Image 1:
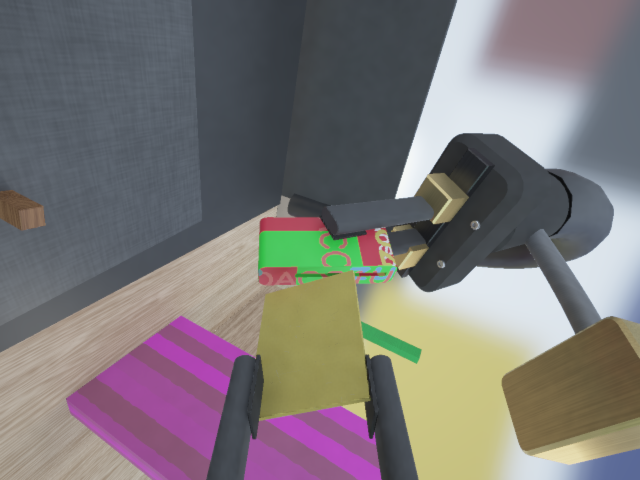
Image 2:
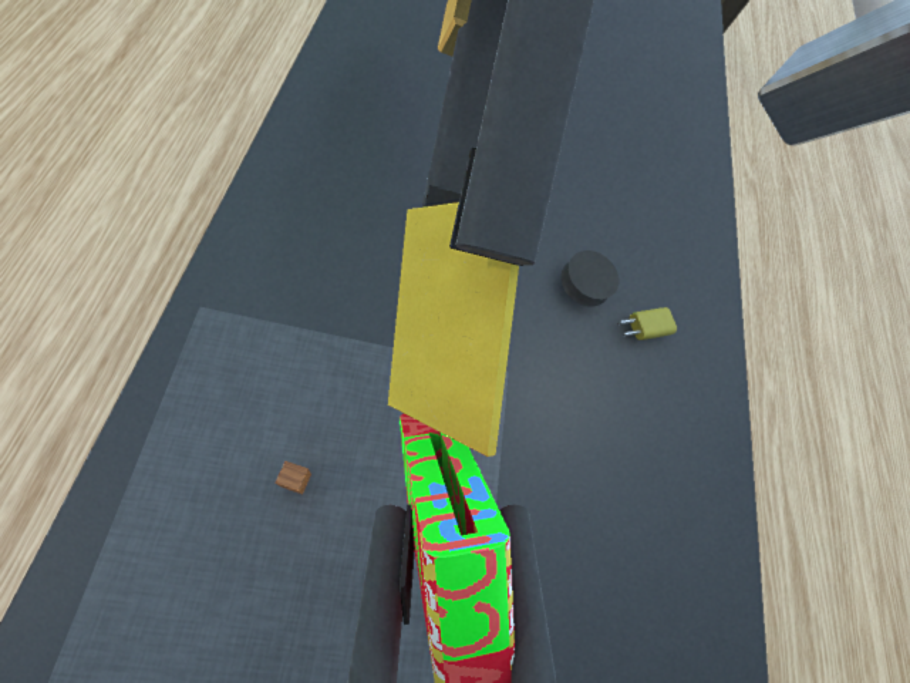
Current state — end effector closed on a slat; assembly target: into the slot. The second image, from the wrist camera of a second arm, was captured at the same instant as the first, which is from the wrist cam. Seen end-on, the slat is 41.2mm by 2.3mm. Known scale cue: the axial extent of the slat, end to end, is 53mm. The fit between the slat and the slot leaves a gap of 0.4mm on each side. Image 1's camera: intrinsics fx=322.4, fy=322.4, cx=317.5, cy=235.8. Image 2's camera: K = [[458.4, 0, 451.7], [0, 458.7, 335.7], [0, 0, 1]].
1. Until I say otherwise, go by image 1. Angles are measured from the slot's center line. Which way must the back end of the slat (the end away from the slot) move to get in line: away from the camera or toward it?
Away from the camera
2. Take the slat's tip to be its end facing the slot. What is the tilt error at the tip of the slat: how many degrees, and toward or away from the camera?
12.3° away from the camera
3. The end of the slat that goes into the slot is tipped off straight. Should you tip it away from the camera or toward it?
toward
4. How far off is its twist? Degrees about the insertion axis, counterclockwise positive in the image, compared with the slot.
+27.1
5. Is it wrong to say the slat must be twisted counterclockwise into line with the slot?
Yes
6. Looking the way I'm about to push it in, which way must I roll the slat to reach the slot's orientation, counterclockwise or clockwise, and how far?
Clockwise, 27.1°.
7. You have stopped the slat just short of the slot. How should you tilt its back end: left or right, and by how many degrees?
Right, 3.4°
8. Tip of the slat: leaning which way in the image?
Right
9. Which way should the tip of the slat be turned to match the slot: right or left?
Left
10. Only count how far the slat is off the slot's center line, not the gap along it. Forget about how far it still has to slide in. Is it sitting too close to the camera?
Yes
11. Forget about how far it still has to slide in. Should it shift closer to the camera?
No
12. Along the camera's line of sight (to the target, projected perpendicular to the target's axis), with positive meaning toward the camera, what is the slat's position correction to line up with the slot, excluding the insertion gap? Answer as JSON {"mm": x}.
{"mm": -2.3}
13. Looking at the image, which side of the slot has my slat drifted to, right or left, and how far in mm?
Left, 15.0 mm
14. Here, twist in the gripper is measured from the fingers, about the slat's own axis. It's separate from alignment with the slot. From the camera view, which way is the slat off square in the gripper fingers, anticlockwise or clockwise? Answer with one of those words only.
anticlockwise
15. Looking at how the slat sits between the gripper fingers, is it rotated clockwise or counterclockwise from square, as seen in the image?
Counterclockwise
